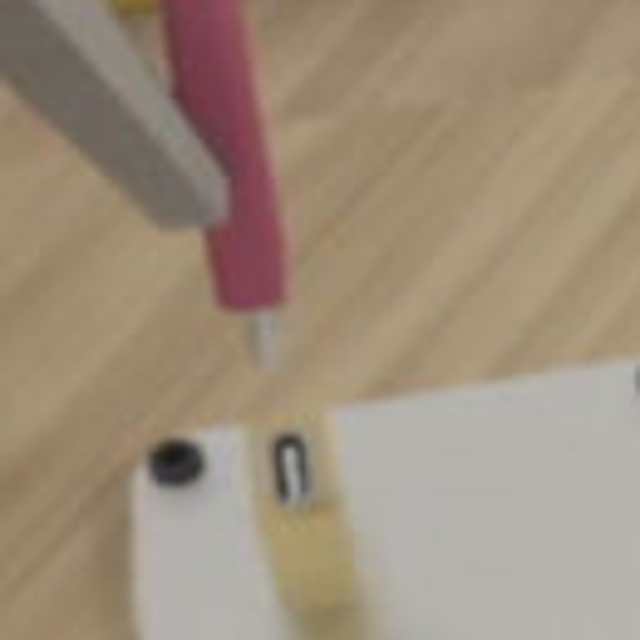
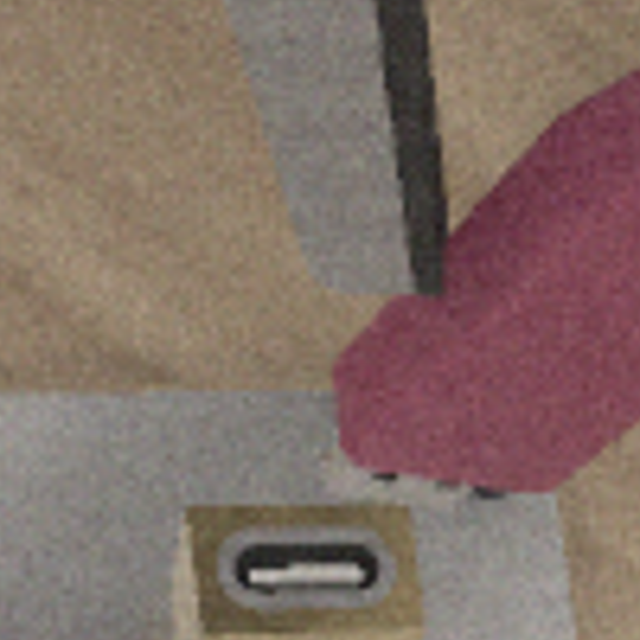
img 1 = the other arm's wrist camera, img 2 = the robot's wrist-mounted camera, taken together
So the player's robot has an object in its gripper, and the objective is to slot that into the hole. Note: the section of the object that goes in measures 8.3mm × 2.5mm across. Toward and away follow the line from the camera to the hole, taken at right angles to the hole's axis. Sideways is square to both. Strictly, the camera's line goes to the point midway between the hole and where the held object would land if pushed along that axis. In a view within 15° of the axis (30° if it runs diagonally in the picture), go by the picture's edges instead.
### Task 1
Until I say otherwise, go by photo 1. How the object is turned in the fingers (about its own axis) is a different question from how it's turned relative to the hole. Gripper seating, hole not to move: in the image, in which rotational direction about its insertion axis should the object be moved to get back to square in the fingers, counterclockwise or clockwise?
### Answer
Clockwise
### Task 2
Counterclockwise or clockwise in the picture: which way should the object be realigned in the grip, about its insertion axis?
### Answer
clockwise
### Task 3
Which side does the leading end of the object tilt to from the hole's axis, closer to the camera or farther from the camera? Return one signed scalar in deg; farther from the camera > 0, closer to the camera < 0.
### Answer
-15
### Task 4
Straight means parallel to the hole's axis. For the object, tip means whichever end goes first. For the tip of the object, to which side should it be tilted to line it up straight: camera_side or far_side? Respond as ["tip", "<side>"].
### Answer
["tip", "far_side"]
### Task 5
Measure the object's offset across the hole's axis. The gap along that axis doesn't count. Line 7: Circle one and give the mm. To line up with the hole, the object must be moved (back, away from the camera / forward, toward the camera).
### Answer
Forward, toward the camera, 2.7 mm
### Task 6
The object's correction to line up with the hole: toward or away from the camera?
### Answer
Toward
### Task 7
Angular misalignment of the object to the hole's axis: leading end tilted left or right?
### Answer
left
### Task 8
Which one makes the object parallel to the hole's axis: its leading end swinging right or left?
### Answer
right
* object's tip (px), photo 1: (267, 348)
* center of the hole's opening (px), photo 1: (290, 467)
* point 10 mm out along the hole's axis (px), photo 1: (269, 393)
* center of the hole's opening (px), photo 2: (307, 568)
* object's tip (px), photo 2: (388, 482)
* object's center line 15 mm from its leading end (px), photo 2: (516, 361)
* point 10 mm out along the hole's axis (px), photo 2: (329, 495)
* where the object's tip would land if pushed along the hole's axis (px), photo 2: (354, 576)
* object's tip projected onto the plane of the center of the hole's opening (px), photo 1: (294, 445)
